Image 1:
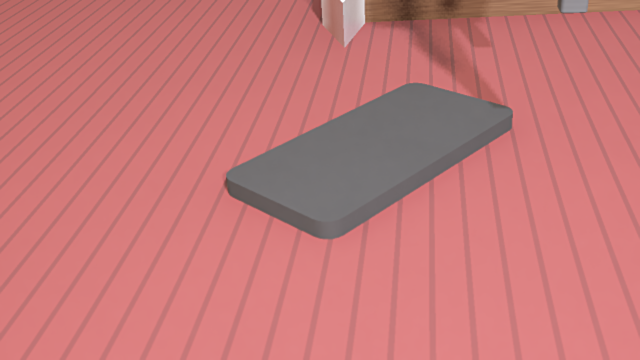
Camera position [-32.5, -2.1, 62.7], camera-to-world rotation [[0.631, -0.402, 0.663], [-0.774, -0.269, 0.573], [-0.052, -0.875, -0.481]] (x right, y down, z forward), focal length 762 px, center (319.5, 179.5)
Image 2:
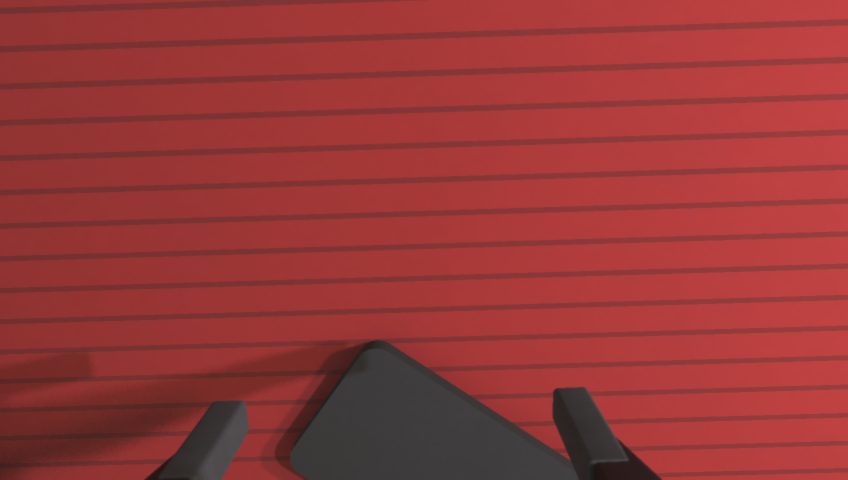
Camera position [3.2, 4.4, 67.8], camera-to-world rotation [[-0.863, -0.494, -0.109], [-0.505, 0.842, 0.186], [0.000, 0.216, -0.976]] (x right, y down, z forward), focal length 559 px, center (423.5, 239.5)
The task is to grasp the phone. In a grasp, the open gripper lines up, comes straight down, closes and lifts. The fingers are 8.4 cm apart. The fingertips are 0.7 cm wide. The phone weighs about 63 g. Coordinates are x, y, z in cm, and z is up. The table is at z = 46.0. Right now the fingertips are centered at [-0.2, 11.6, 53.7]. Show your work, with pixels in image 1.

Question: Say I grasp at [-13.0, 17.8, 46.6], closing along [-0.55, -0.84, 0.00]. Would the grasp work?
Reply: Open fingertips: [245, 158] and [295, 252]
Their height above the table: 0.6 cm
Way in: clear.
The fingers overlap it by 0.2 cm from their tips.
They meet a corner or a slope.
That's too steep for friction to hold.
Answer: No
